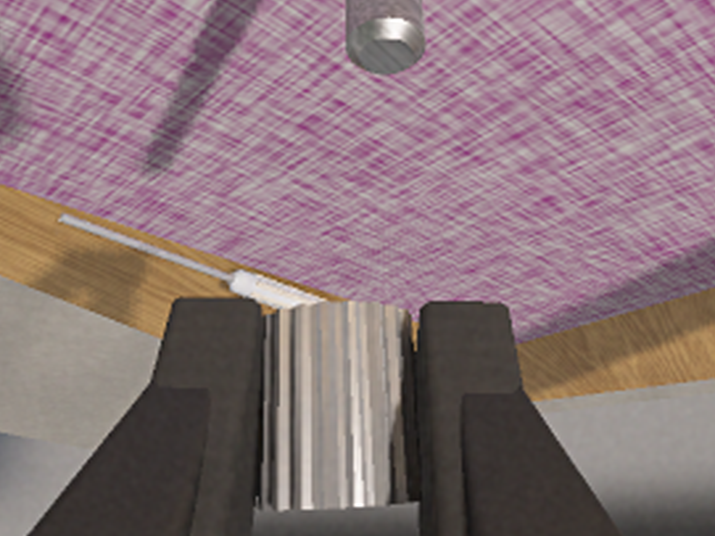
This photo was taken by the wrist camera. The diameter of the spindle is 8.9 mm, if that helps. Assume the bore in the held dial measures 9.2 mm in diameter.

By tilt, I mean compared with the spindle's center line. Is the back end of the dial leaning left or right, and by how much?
Right, 2°
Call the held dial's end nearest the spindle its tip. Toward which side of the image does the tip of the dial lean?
Left
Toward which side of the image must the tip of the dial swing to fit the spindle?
Right
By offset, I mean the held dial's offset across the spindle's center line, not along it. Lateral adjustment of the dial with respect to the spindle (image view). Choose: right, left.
Right
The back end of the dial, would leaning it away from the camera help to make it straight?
No
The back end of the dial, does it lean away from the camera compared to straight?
Yes
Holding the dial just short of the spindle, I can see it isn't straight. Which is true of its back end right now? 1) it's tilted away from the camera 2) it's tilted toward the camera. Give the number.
1
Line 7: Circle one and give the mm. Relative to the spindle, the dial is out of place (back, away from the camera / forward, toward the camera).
Back, away from the camera, 10.2 mm
